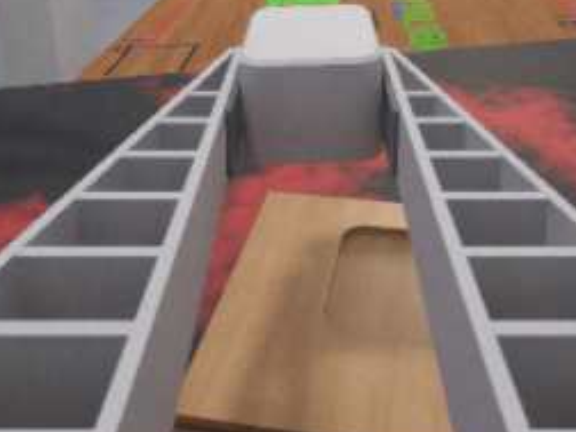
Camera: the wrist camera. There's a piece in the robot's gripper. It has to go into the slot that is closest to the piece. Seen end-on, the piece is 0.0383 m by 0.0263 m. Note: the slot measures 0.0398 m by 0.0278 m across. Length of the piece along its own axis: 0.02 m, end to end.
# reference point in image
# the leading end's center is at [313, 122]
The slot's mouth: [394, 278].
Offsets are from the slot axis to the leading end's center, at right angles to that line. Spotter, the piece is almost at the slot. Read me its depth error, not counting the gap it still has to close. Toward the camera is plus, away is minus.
+6.1 mm
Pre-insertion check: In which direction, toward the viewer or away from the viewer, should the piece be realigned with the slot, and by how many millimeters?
Away from the viewer, 6.1 mm
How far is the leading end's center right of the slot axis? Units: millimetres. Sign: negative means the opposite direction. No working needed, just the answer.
-18.0
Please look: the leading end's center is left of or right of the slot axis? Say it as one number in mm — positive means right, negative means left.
-18.0
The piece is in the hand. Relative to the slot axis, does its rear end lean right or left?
left
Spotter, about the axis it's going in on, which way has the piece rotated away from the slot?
Counterclockwise
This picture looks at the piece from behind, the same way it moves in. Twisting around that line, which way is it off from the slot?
Counterclockwise.
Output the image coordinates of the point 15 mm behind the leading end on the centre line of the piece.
[311, 53]
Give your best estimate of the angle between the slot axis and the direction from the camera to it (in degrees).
54.5
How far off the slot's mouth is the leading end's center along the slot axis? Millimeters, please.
39.7 mm
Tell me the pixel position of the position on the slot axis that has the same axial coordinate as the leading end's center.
[398, 112]
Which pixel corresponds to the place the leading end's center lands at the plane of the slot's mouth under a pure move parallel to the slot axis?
[313, 292]
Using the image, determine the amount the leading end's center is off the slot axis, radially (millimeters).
19.0
